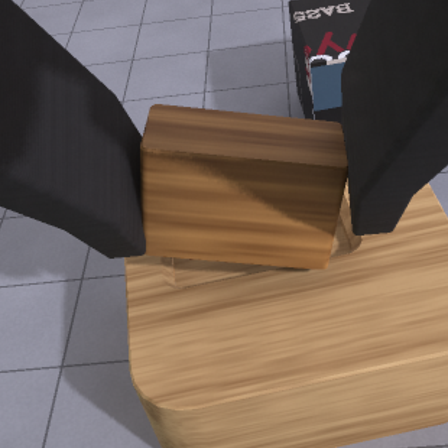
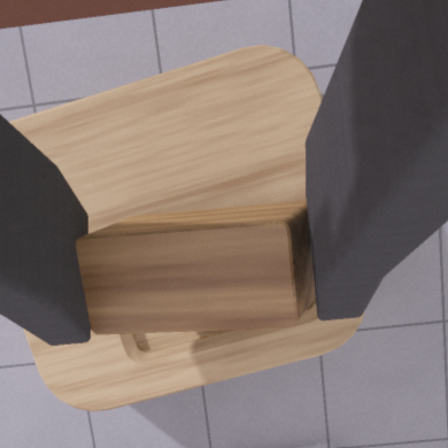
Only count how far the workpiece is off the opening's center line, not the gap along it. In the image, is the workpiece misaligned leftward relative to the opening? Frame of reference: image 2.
No

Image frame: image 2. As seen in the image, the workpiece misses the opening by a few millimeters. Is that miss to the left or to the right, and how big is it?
To the right, 2.3 mm

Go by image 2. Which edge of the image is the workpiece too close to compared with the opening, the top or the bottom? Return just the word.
top

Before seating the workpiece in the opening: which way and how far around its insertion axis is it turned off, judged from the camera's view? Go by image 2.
clockwise 10°

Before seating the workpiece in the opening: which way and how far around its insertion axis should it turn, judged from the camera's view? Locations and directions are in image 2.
counterclockwise 10°

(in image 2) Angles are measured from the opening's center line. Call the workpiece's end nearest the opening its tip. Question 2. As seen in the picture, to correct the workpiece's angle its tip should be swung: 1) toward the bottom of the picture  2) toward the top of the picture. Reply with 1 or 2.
1

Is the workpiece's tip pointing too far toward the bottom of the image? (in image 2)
No

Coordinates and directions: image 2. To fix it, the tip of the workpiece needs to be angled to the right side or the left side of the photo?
It needs to be angled to the left side.

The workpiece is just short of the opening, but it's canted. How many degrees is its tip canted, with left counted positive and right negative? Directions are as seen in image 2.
-13°
